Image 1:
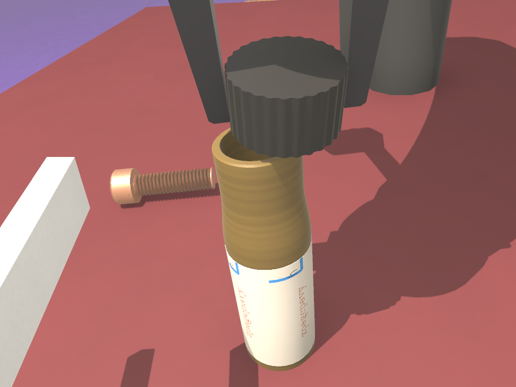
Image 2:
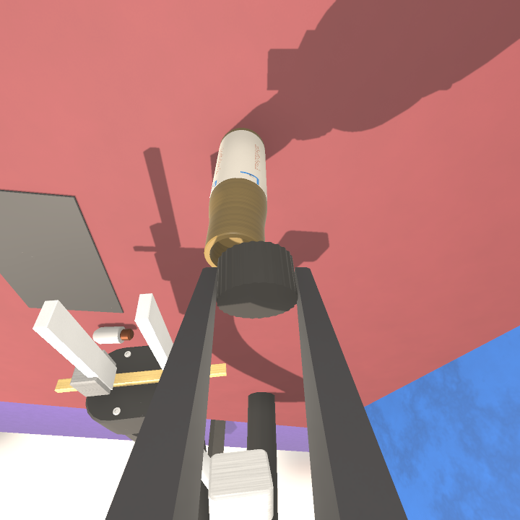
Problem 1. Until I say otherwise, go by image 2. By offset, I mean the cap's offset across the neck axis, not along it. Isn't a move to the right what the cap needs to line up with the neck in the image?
No
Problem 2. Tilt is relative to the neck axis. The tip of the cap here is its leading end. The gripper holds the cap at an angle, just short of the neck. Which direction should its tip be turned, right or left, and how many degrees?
Right, 3.3 degrees
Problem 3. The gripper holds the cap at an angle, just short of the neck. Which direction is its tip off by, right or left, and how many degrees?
Left, 3.3 degrees
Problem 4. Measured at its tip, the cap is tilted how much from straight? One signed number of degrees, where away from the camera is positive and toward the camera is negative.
-9.1°
